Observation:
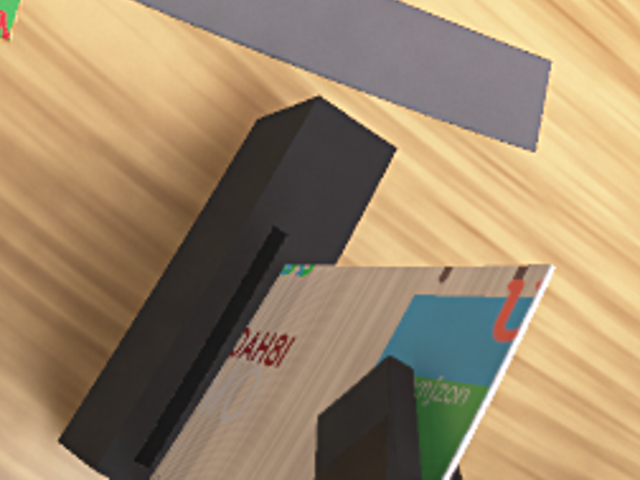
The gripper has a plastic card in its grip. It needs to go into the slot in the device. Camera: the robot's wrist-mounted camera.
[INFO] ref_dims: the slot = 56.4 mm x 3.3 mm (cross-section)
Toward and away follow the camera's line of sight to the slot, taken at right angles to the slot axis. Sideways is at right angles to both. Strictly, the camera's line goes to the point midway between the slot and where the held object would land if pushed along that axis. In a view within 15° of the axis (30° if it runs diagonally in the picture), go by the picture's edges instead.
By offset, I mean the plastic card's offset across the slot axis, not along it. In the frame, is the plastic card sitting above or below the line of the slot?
Below
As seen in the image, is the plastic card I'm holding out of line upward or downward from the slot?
downward
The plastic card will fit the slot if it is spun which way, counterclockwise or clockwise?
counterclockwise
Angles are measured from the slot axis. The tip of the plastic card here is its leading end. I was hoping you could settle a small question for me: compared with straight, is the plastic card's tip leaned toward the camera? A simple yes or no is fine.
Yes
